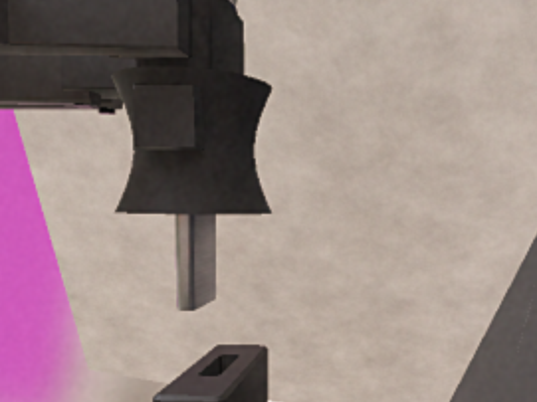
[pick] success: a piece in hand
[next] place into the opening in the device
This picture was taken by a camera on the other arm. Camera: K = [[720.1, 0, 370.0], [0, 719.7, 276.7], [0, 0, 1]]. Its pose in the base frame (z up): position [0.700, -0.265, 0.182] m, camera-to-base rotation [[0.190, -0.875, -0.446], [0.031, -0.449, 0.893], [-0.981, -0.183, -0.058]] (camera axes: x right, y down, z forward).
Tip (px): (197, 304)
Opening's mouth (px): (220, 364)
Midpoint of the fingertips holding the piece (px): (216, 46)
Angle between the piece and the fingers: 90°
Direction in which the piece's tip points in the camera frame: [-0.01, 0.99, 0.10]
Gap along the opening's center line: 12.9 mm
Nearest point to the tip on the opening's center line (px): (219, 306)
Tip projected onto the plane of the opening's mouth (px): (198, 362)
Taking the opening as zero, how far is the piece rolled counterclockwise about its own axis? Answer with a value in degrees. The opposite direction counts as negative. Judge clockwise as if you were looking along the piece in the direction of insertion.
0
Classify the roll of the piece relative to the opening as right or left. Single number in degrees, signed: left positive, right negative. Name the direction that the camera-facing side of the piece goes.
0
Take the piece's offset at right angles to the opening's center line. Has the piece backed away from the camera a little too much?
Yes
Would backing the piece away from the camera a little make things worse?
Yes
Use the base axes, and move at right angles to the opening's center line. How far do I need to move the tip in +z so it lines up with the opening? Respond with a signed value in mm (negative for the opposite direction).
-5.1
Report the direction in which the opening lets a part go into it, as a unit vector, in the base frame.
[-0.92, -0.35, -0.17]
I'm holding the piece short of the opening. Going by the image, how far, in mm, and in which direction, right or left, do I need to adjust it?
4.7 mm, right
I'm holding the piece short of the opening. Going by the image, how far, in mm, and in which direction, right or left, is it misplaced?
4.7 mm, left
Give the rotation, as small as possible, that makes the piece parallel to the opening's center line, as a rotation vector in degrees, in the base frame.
[0, 0, 0]
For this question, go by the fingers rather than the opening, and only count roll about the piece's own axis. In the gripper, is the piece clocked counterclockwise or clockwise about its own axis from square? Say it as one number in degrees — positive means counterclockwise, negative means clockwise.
0
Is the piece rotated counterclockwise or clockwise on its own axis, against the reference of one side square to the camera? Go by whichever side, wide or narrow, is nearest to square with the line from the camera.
Clockwise
